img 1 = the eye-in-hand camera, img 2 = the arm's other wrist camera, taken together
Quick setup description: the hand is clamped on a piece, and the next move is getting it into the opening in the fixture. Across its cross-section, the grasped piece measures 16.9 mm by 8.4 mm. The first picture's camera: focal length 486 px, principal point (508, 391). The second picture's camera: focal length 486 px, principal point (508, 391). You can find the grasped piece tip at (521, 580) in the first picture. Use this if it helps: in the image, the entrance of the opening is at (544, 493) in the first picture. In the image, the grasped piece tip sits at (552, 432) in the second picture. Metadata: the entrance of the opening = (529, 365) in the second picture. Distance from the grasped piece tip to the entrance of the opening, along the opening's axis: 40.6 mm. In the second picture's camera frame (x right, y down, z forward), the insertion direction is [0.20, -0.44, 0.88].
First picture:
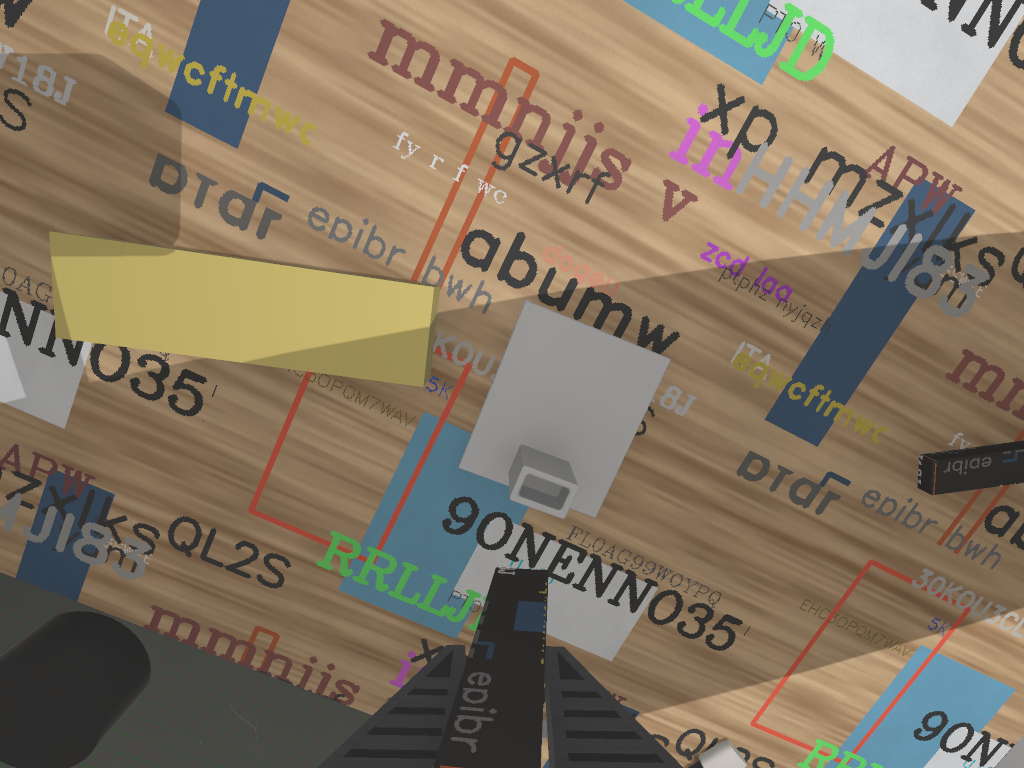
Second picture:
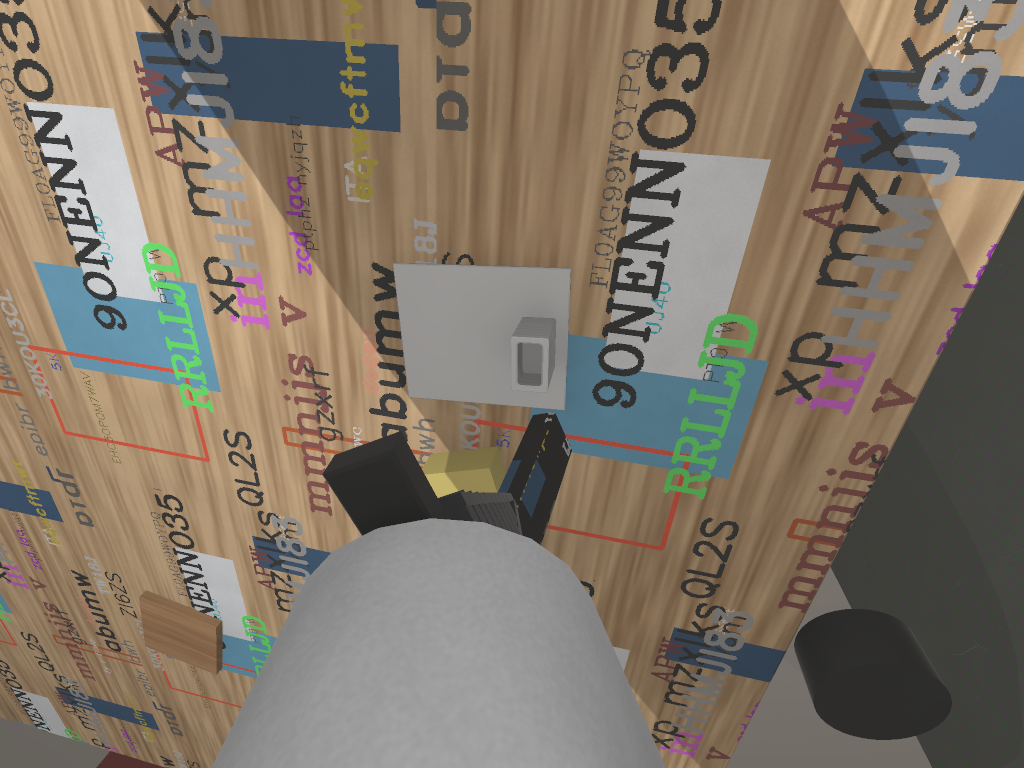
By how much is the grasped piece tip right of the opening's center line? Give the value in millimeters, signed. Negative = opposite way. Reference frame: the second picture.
15.7
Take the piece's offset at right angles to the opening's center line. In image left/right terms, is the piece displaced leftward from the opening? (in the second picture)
No
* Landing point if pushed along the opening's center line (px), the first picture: (516, 520)
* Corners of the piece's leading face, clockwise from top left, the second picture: (534, 415), (554, 412), (570, 448), (551, 450)
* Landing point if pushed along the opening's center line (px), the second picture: (564, 381)
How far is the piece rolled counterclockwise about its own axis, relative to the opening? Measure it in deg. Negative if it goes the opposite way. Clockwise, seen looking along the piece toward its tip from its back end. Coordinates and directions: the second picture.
21.0
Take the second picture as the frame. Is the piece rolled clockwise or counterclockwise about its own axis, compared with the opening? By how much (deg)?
Counterclockwise, 21.0°
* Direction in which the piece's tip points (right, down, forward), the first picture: [0.10, -0.04, 0.99]
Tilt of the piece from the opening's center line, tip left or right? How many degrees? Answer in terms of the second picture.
Right, 4.5°
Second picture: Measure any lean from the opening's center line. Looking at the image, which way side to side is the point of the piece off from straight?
Right
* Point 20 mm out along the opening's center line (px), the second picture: (520, 386)
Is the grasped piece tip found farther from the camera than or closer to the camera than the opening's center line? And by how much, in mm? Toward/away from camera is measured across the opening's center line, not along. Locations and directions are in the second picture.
Farther, 1.9 mm
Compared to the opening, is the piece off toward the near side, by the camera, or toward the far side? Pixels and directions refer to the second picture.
Toward the far side, 1.9 mm.
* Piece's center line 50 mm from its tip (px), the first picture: (505, 678)
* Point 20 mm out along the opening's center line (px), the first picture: (549, 517)
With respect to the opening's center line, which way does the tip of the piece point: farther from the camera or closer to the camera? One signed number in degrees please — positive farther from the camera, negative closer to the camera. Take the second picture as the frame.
-11.9
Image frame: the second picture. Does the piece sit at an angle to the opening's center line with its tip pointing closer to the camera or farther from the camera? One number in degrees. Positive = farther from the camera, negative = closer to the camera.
-11.9
